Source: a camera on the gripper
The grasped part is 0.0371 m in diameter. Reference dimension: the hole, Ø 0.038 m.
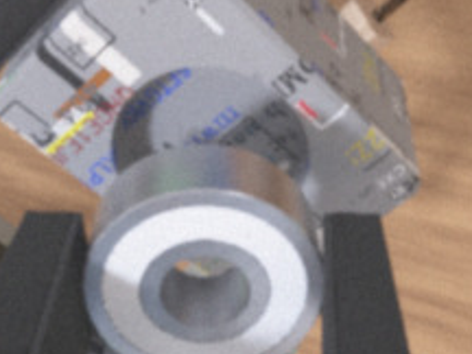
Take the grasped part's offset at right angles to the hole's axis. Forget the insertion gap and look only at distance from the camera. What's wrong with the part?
Too close to the camera.
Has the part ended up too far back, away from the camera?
No
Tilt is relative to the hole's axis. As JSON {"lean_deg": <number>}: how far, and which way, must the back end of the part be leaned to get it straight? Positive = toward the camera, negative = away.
{"lean_deg": -5}
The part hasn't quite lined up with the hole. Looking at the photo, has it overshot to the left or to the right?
It has overshot to the right.
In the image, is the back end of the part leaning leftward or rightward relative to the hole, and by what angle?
Rightward, 4°
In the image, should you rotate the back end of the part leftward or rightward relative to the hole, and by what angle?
Leftward, 4°
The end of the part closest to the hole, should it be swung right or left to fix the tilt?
It should be swung right.
